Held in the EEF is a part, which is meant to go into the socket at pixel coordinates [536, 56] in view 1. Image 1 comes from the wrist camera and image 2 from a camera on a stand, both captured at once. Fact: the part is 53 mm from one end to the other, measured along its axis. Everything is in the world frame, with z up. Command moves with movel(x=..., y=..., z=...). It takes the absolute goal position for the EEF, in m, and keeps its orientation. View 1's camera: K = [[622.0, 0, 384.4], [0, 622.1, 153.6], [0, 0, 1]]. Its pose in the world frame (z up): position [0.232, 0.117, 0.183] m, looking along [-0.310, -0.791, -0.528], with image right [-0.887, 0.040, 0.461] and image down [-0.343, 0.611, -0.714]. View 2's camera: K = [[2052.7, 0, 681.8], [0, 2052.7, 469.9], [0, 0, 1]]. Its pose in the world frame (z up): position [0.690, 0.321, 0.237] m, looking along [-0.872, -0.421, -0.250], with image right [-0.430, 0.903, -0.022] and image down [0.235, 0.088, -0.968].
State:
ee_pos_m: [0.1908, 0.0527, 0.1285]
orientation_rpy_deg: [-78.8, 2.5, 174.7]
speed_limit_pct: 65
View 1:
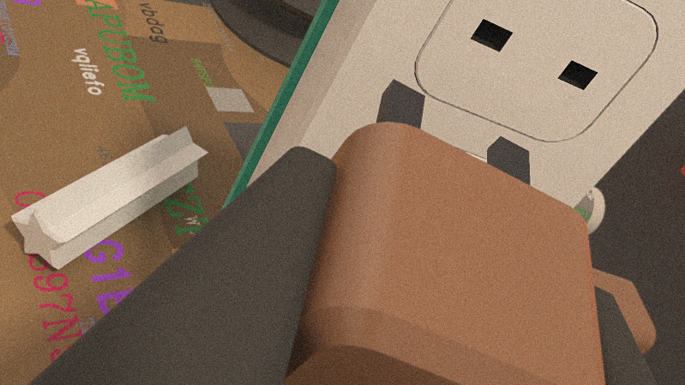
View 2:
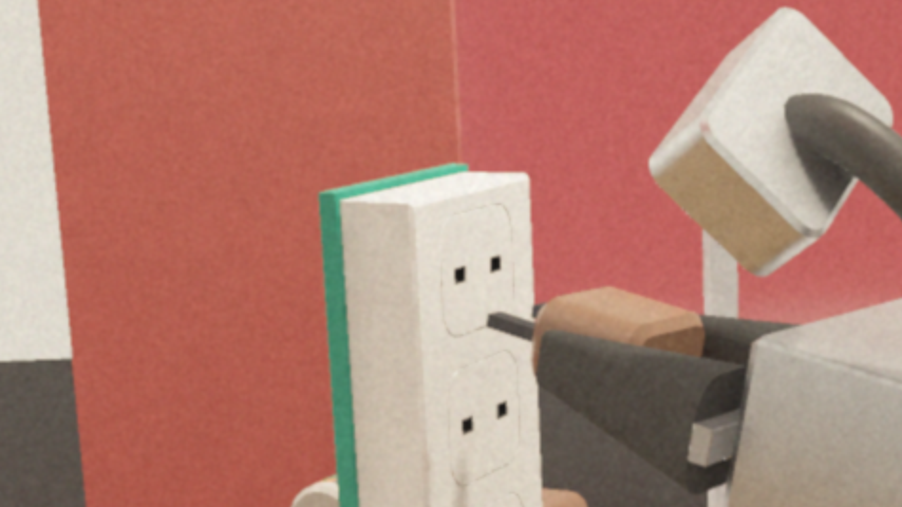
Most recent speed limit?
65%
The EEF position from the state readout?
[0.1908, 0.0527, 0.1285]
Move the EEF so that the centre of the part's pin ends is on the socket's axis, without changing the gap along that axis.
movel(x=0.1733, y=0.0519, z=0.1378)
